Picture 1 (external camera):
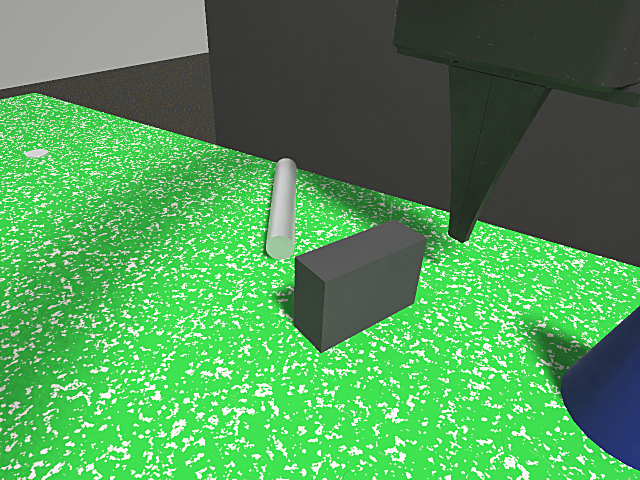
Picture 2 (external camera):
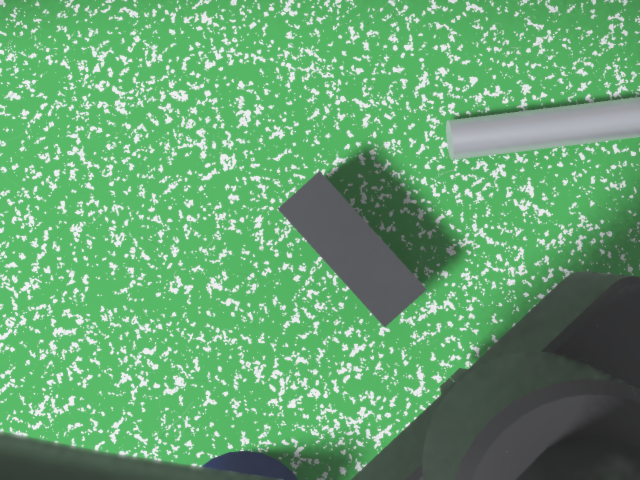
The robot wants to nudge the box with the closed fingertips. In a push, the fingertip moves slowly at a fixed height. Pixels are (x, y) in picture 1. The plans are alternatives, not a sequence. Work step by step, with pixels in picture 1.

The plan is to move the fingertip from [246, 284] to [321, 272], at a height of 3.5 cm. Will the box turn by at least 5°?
Center of mass: [359, 282]
The line of the push goes through the center of mass.
That leaves almost no lever to turn it.
Answer: No

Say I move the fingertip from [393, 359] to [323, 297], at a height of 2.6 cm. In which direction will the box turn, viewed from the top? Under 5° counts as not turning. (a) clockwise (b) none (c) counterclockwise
Center of mass: [359, 282]
Looking along the push, its line passes 2.7 cm left of the center of mass.
Pushing on the left turns it clockwise.
Answer: a

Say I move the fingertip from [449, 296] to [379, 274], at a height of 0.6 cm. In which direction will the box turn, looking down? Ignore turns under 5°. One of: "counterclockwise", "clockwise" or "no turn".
Center of mass: [359, 282]
Looking along the push, its line passes 3.5 cm right of the center of mass.
Pushing on the right turns it counterclockwise.
Answer: counterclockwise

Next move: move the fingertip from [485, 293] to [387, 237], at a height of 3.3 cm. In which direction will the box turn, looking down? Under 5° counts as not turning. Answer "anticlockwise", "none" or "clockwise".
Center of mass: [359, 282]
Looking along the push, its line passes 3.4 cm right of the center of mass.
Pushing on the right turns it counterclockwise.
Answer: anticlockwise

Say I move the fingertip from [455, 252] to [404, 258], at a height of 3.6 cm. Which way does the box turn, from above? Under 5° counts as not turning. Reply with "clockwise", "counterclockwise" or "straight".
Center of mass: [359, 282]
The line of the push goes through the center of mass.
That leaves almost no lever to turn it.
Answer: straight

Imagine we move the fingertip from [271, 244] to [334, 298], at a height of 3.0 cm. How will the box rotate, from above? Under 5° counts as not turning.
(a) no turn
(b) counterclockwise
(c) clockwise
Center of mass: [359, 282]
Looking along the push, its line passes 2.6 cm right of the center of mass.
Pushing on the right turns it counterclockwise.
Answer: b
